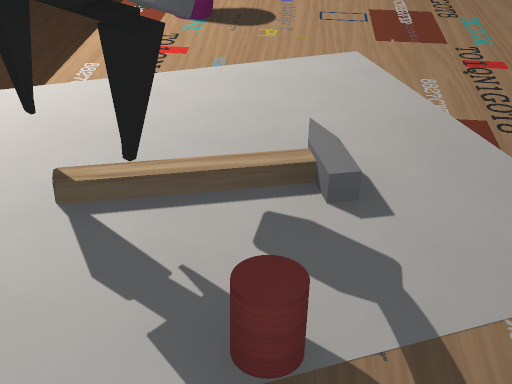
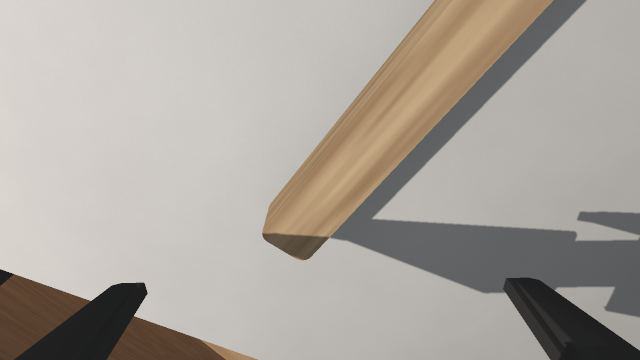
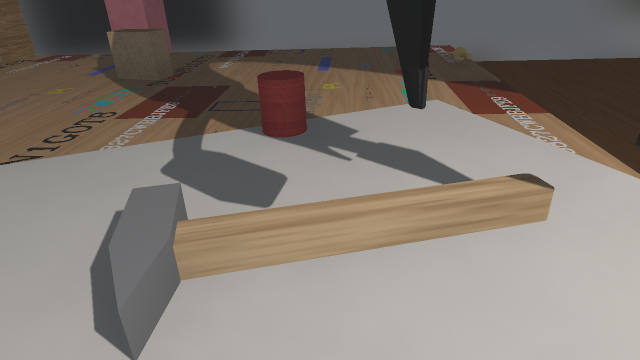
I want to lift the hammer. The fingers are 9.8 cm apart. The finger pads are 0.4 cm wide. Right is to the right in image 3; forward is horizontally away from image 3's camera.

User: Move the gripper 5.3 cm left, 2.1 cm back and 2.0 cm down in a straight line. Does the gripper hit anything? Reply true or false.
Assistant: false
